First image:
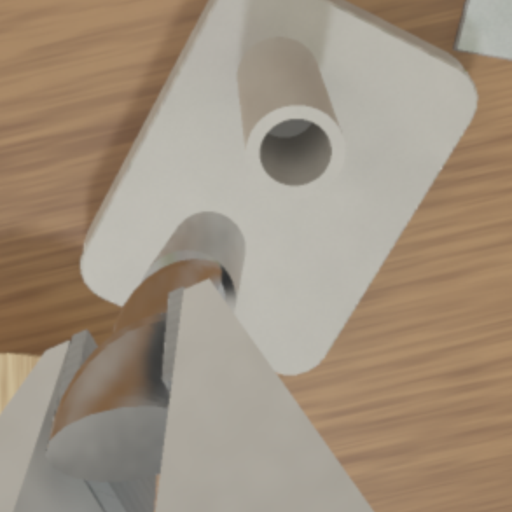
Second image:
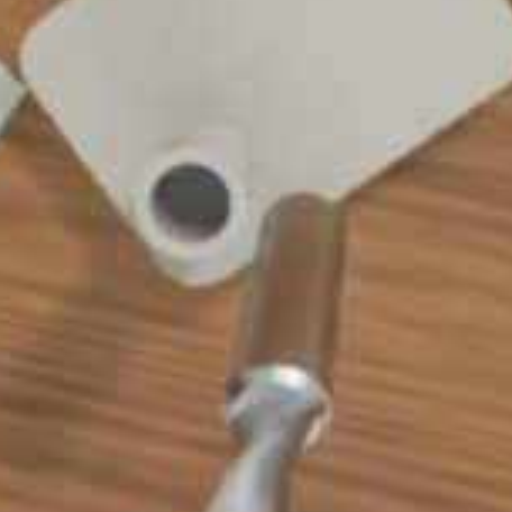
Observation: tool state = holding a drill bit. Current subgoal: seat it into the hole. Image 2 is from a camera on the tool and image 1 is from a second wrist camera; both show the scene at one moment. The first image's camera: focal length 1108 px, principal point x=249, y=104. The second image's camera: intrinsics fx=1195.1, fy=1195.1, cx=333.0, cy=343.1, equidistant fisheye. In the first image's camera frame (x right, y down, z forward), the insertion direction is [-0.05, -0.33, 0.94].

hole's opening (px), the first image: x=295, y=152
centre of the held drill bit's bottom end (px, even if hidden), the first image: x=208, y=247
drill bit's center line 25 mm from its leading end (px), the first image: x=197, y=274
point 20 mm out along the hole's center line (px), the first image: x=306, y=198
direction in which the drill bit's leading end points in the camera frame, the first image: [0.03, -0.02, 1.00]
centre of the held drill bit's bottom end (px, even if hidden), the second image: x=304, y=227
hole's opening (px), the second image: x=190, y=204
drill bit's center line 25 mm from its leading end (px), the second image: x=290, y=323
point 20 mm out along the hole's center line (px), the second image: x=178, y=226
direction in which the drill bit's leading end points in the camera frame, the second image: [0.05, -0.56, 0.83]
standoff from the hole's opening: 20.8 mm
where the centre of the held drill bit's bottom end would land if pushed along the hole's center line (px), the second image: x=303, y=204
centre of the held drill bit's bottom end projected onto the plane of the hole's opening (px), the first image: x=207, y=195

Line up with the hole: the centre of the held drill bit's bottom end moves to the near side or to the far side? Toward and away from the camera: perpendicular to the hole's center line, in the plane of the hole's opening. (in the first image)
near side

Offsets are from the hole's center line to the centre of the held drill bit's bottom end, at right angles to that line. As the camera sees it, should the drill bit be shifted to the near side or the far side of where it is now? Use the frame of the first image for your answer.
the near side

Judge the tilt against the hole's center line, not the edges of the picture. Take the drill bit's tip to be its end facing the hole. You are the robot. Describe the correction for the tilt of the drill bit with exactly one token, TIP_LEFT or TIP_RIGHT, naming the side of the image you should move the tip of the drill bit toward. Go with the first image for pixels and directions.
TIP_LEFT

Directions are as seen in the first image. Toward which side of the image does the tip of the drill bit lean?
Right

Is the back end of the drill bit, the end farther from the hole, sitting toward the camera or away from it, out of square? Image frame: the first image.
Toward the camera

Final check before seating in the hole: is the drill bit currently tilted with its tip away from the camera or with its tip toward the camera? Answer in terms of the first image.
It is tilted with its tip 19° away from the camera.
